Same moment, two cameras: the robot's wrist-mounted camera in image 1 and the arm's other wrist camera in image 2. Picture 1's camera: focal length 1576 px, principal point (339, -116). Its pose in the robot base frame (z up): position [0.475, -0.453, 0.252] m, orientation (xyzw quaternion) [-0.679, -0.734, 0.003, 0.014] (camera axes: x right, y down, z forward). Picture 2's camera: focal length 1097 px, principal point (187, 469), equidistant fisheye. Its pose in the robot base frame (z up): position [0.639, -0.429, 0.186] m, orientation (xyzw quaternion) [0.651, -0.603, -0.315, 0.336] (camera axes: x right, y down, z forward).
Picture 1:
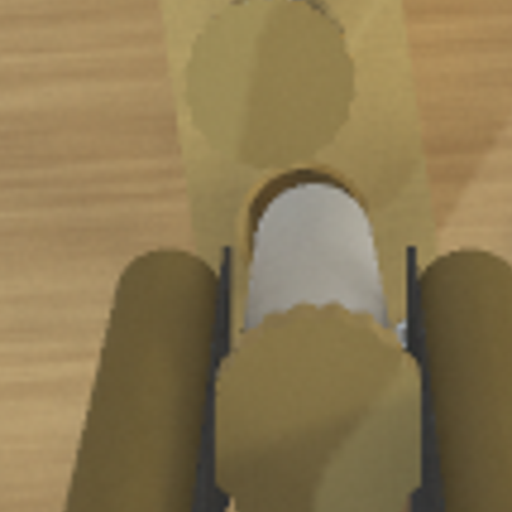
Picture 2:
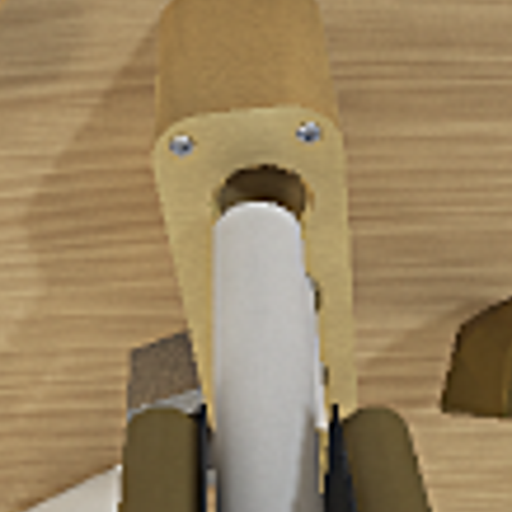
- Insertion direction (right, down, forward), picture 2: [0.00, -0.82, 0.58]
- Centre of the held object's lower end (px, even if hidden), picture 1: (314, 241)
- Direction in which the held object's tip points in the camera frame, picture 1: [-0.02, 0.02, 1.00]
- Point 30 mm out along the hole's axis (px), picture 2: (270, 332)
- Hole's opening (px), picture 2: (262, 204)
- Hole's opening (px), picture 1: (304, 230)
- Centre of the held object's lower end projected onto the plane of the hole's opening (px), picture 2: (255, 204)
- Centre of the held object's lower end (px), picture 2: (256, 231)
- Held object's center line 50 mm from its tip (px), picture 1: (316, 349)
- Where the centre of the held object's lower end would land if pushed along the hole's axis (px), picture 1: (314, 230)
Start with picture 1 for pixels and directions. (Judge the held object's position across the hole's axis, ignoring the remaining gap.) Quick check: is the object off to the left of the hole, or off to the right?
It's off to the right.
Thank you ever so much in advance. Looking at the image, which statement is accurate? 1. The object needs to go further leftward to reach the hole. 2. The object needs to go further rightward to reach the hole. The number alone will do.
1
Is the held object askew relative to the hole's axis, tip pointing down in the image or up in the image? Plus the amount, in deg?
0°
